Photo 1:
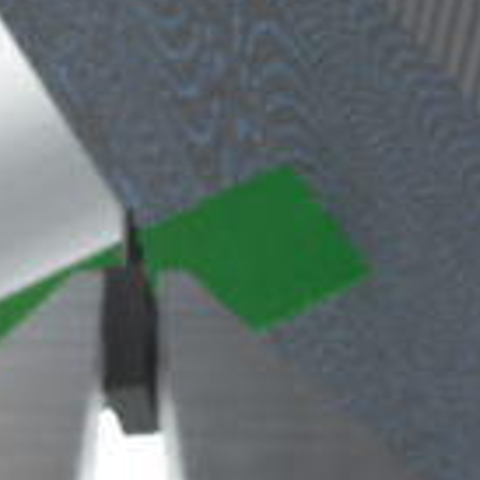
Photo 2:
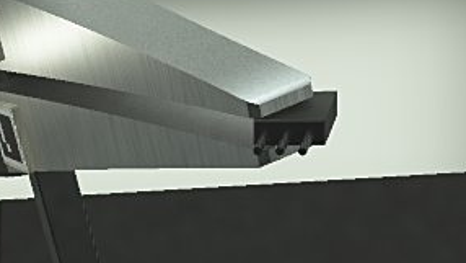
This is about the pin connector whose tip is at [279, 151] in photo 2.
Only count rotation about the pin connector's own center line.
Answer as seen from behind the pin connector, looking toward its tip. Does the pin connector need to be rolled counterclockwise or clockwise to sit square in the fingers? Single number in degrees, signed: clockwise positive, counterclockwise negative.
10
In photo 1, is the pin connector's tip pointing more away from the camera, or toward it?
away
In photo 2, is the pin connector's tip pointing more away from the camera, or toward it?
toward
